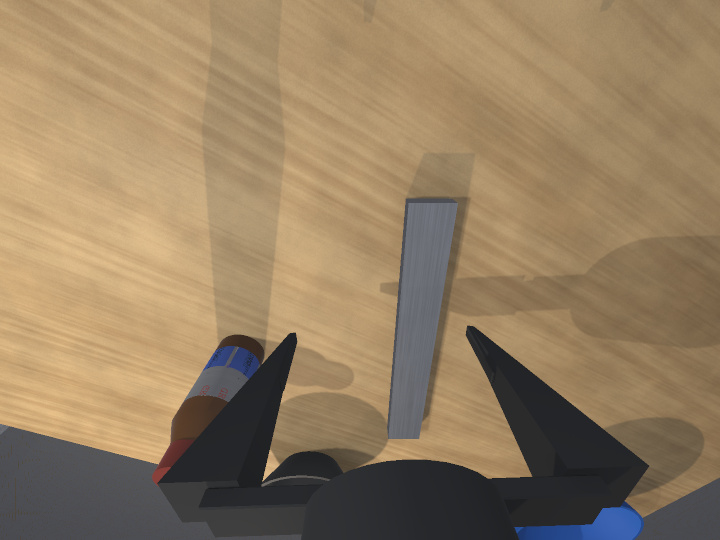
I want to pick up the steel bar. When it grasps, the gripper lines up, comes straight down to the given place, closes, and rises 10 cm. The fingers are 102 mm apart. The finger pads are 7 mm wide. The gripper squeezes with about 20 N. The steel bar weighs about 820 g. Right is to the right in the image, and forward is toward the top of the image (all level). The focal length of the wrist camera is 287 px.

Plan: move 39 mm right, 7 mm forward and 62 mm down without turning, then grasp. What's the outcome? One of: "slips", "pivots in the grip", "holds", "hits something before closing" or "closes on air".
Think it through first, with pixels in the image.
Open fingertips: [359, 278] and [489, 272]
Their height above the table: 5 mm
Way in: clear.
The fingers overlap it by 8 mm from their tips.
Width at the pads: 33 mm
Once gripped, the pads press on it head-on.
Weight: about 820 g
Center of mass: [413, 343], 67 mm horizontally from the middle of where it's gripped
That's more twist than the pads can resist.
Answer: pivots in the grip

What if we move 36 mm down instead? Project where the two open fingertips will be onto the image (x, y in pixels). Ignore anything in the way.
[306, 303] and [448, 298]

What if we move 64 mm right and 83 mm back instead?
[394, 425] and [533, 420]
